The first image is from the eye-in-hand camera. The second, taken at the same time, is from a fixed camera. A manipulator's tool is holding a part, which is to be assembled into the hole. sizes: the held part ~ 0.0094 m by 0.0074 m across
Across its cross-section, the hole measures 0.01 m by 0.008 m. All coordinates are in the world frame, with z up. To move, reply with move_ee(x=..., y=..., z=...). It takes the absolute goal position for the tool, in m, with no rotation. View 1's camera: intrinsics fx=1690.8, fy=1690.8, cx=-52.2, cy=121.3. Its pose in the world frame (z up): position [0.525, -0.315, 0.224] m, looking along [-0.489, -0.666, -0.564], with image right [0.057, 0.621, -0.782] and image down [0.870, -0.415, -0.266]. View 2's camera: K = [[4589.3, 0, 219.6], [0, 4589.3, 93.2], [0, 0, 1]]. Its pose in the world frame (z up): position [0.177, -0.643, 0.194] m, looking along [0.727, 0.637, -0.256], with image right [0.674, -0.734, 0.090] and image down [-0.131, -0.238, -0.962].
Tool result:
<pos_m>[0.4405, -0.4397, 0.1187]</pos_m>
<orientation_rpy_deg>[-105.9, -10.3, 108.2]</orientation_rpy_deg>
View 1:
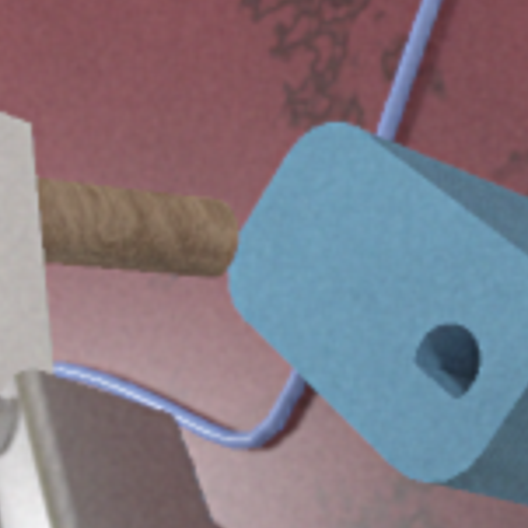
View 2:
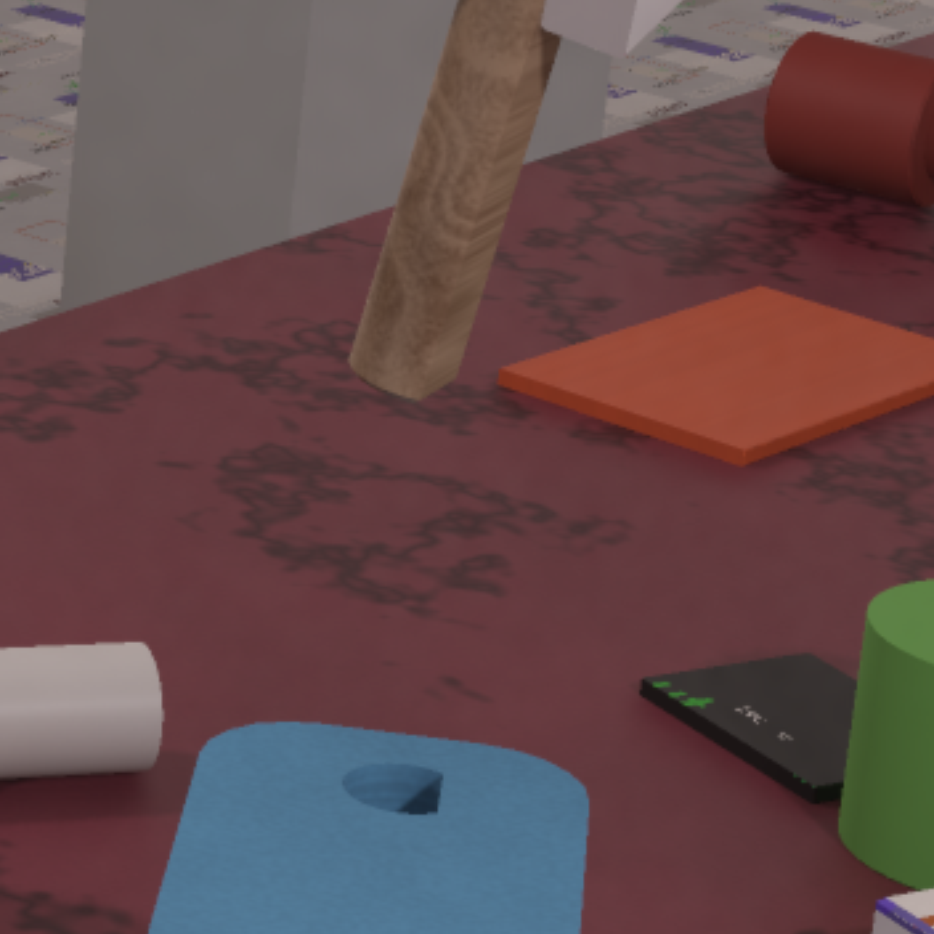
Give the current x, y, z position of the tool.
[0.4405, -0.4397, 0.1187]
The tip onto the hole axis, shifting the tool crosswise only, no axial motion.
move_ee(x=0.4495, y=-0.4368, z=0.1187)
